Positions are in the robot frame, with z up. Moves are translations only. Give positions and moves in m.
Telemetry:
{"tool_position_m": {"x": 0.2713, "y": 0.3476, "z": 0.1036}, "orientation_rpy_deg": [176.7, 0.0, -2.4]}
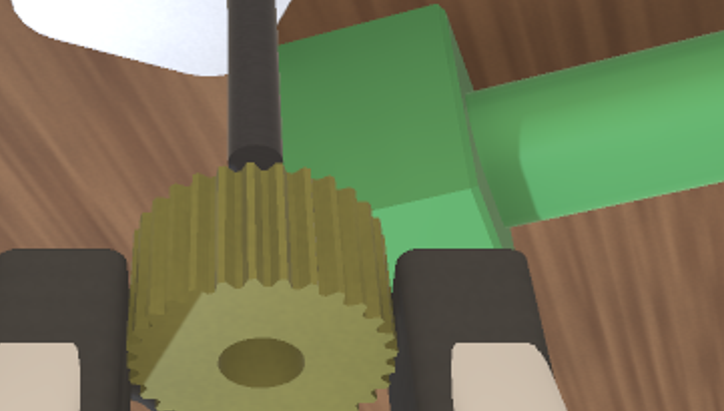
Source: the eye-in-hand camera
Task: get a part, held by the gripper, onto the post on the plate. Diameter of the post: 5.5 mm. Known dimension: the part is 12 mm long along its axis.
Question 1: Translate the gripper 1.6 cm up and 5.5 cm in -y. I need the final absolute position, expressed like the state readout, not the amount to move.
{"x": 0.2713, "y": 0.2926, "z": 0.1196}
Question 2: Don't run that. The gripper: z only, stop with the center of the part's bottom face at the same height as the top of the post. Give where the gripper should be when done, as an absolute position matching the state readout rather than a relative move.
{"x": 0.2713, "y": 0.3476, "z": 0.0931}
